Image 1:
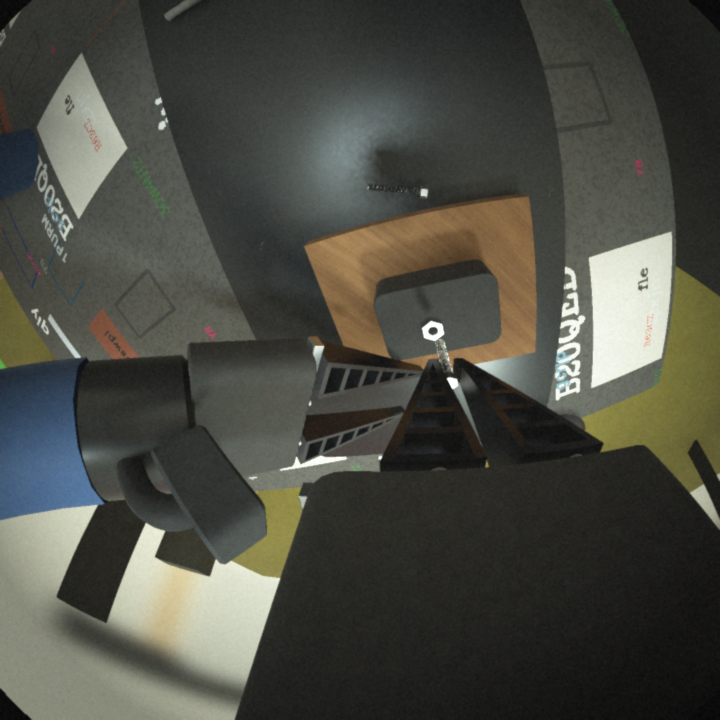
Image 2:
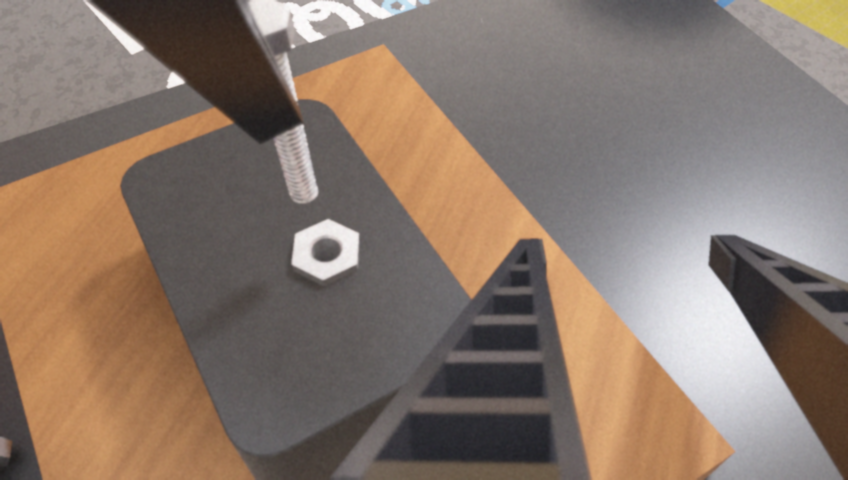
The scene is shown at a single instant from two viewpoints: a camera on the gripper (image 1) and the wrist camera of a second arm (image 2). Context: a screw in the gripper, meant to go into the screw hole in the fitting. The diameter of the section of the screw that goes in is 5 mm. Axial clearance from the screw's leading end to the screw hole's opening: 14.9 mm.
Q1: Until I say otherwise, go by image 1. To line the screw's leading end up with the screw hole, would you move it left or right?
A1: left

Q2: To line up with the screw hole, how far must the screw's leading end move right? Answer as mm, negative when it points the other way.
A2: -2.4

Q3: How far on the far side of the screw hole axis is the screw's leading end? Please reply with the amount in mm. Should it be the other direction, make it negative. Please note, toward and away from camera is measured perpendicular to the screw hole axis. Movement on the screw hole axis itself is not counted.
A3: -1.2

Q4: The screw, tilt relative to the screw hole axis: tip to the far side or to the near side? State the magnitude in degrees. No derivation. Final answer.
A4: far side, 1 degree
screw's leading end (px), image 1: [439, 342]
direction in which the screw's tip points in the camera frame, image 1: [0.08, -0.58, 0.81]

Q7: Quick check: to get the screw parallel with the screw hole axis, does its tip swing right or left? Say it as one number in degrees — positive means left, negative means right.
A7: -1

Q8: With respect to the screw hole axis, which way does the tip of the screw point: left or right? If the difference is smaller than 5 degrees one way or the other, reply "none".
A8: none
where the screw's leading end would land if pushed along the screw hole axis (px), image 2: [314, 242]
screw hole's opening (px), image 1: [433, 331]
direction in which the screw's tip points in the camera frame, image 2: [0.02, 0.59, 0.80]
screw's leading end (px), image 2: [304, 193]
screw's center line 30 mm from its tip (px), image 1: [447, 374]
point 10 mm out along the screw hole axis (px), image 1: [434, 340]
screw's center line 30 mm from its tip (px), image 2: [269, 57]
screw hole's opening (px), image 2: [325, 248]
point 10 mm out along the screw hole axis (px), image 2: [319, 217]
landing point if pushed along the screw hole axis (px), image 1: [436, 328]

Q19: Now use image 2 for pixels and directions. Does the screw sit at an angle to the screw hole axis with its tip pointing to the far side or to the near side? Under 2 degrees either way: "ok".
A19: ok
